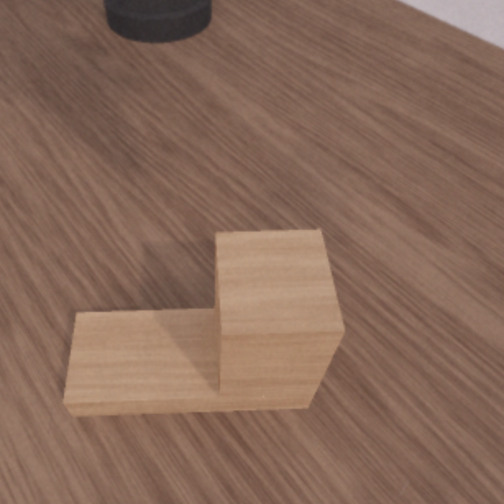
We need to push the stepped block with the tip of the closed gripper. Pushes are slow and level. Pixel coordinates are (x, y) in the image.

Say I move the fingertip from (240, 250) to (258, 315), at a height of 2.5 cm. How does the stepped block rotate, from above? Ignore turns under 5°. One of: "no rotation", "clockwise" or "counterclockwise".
clockwise
